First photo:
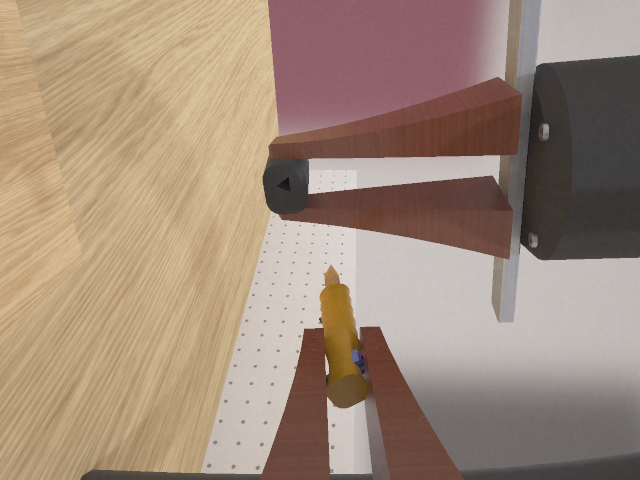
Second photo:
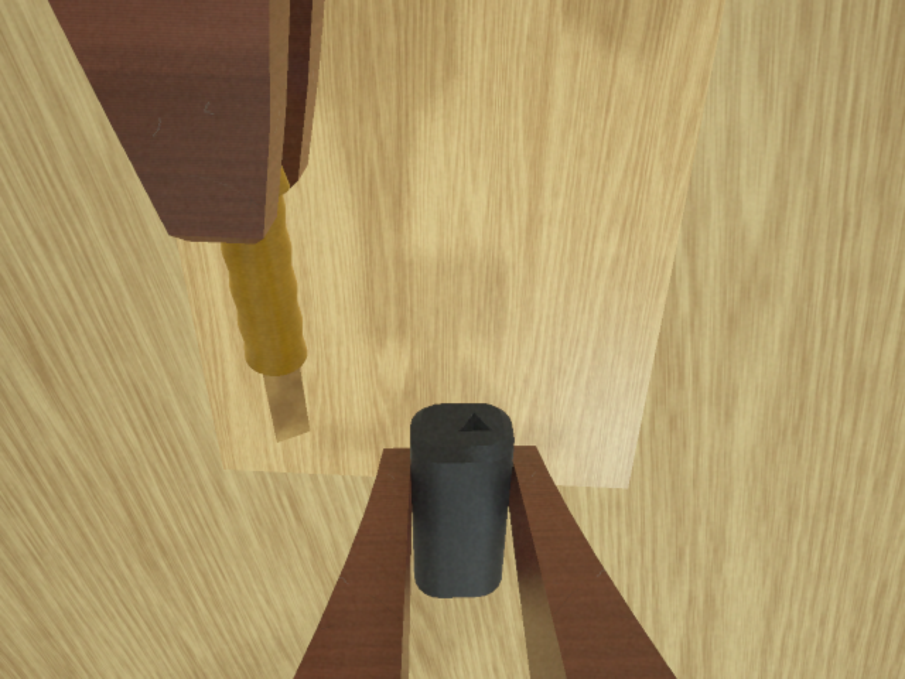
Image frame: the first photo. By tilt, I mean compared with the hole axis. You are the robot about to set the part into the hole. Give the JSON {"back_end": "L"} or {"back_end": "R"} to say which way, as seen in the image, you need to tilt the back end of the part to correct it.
{"back_end": "L"}
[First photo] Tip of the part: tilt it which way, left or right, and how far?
2° to the right
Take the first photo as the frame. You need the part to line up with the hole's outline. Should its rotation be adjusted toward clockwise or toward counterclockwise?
It should be adjusted toward clockwise.
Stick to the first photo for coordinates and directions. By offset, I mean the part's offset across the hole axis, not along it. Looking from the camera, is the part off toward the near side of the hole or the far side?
Far side
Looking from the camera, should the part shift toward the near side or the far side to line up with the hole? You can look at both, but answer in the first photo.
Near side
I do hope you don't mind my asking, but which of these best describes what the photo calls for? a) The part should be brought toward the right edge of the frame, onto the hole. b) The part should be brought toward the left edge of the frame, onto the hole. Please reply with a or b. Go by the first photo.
b
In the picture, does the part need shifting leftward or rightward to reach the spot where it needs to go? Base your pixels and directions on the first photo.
It needs shifting leftward.
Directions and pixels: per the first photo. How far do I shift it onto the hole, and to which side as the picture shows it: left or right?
16.1 mm to the left
